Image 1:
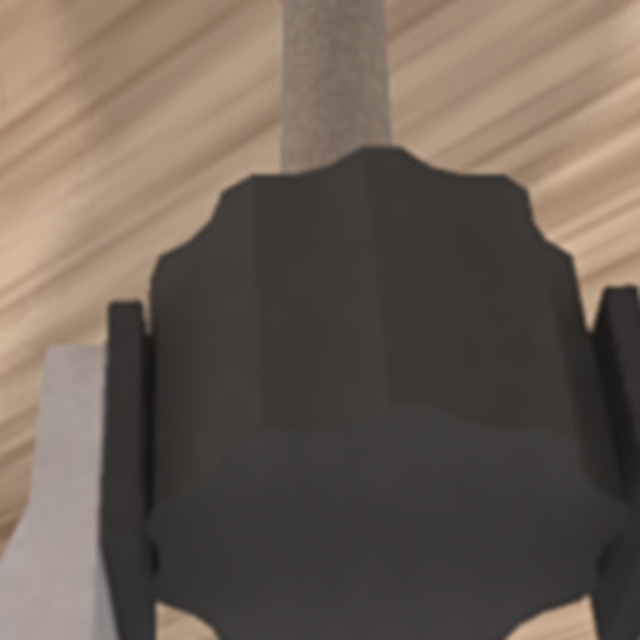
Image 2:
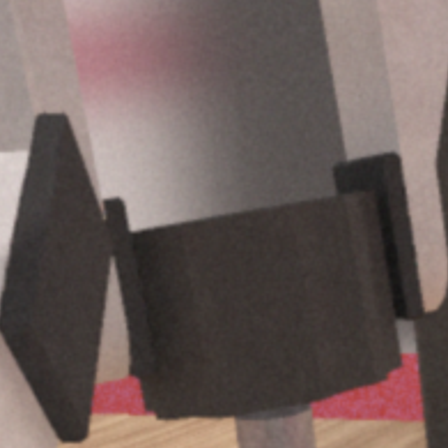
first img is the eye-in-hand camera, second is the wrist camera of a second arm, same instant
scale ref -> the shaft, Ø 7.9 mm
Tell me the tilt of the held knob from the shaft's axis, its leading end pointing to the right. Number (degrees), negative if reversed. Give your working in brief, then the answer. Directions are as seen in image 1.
Leading end at [358, 314]
10 mm back along its center line: [370, 449]
If it were straight, that would be at [361, 445]
The difference has a component of 8.6 px to the right
At about 18.25 px/mm, that's 8.6 / 18.25 = 0.5 mm
Its rear end leans asin(0.5 / 10) = 3° that way, so its leading end points to the left
So: -3
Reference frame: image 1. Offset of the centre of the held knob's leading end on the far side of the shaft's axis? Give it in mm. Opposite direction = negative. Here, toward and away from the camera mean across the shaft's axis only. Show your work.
Image 1: leading end at [358, 314], shaft at [339, 328]
Image 2: leading end at [274, 387], shaft at [272, 411]
Let g be the gap along the axis, d the offset away from image 1's camera, and s the offset to the right in image 1
s ≈ 1.2 mm
In image 1 it looks -0.8 mm out along the axis: 0.72 g + 0.7 d - 0.01 s = -0.8
In image 2 it looks 2.2 mm out along the axis: 0.98 g + 0.19 d - 0.07 s = 2.2
Solving: g = 3.2 mm, d = -4.4 mm
So: -4.4
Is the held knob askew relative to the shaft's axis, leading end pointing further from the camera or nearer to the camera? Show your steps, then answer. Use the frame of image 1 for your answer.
If it were straight, the held knob would be seen about 45° from end-on
It's seen about 48° from end-on
Its rear end leans 48 - 45 = 3° further from the camera, so its leading end points nearer to the camera
So: Nearer
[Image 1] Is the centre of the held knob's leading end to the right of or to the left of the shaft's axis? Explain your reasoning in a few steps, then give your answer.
Leading end at [358, 314], shaft at [339, 328]
Gap along the axis ≈ 3.2 mm
Pushed straight on, it lands at [357, 276]
Its miss has a component of 18.9 px to the right
Scale that way ≈ 16.25 px/mm
Offset = 18.9 / 16.25 = 1.2 mm
So: Right
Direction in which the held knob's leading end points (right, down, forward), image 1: [-0.01, -0.84, 0.54]
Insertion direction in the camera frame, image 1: [0.04, -0.82, 0.57]
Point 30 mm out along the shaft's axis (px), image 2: [236, 109]
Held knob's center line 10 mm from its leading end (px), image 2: [256, 285]
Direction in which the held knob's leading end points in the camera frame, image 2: [0.17, 0.98, 0.13]
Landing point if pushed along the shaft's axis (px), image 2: [278, 420]
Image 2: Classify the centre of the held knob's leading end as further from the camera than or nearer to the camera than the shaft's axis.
Nearer
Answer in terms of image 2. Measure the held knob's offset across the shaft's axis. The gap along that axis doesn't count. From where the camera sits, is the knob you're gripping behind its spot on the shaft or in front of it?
In front
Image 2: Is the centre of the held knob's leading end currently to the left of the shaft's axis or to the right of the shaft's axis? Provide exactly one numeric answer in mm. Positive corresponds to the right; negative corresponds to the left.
0.5
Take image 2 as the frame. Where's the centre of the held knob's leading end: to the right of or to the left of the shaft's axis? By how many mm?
0.5 mm right
